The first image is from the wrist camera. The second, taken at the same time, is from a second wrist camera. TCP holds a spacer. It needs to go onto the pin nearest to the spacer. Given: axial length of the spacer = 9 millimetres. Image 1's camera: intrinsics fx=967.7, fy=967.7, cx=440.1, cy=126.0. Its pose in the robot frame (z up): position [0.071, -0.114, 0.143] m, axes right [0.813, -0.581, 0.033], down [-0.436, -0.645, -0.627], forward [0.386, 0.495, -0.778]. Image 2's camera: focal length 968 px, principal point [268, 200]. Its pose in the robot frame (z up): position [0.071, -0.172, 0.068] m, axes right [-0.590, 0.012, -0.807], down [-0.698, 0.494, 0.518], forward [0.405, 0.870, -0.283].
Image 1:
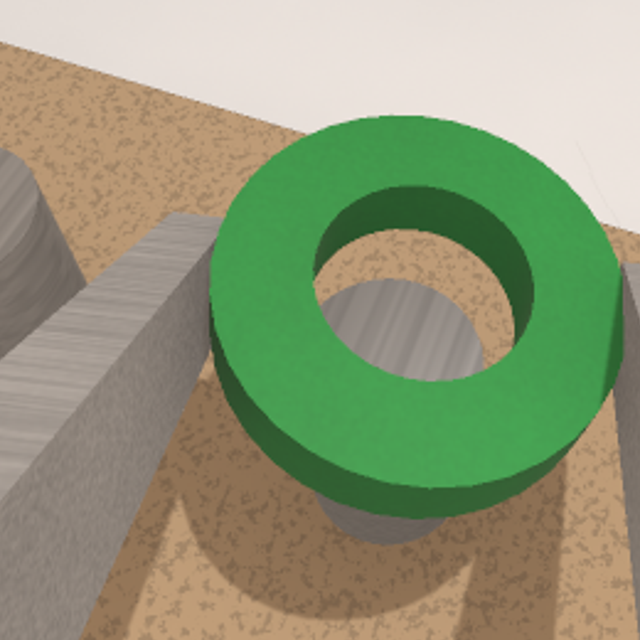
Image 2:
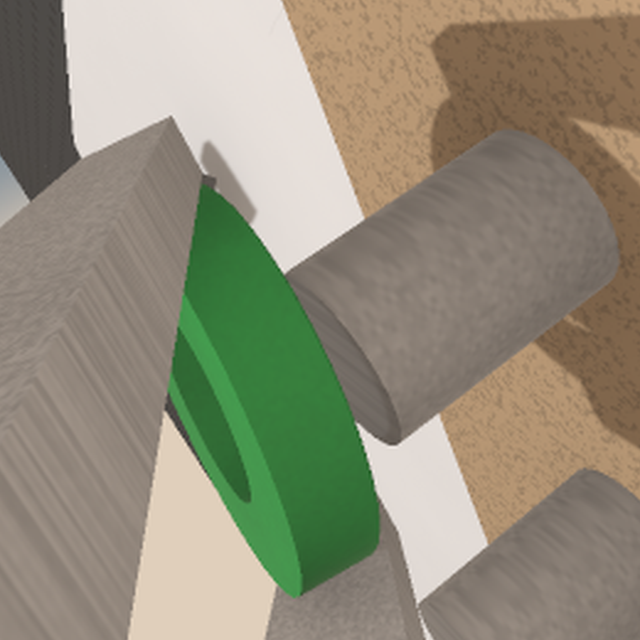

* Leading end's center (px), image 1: [411, 317]
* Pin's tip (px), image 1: [387, 363]
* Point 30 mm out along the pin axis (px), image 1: [384, 213]
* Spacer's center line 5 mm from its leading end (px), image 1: [419, 294]
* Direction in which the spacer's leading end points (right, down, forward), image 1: [-0.18, 0.63, 0.75]
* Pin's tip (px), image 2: [335, 360]
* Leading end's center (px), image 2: [272, 366]
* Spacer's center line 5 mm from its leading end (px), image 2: [231, 386]
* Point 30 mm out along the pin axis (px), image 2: [95, 533]
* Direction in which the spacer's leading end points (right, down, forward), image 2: [0.88, -0.39, 0.29]
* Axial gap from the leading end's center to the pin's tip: 5.6 mm
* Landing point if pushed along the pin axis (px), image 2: [314, 336]
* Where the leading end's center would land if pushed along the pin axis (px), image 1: [411, 340]

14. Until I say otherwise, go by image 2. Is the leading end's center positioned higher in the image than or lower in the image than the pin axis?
Higher

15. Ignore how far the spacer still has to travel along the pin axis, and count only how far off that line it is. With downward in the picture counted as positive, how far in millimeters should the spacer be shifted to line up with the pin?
+3.4 mm

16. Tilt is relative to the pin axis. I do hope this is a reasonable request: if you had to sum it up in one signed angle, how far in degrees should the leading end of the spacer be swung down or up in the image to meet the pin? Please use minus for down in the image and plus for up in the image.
+8°

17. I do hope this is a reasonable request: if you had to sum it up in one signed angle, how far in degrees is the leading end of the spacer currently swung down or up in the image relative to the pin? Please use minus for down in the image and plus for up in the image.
-8°

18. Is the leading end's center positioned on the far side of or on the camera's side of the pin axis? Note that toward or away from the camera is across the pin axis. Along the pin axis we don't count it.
Far side

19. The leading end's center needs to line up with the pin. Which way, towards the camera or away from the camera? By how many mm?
1.7 mm towards
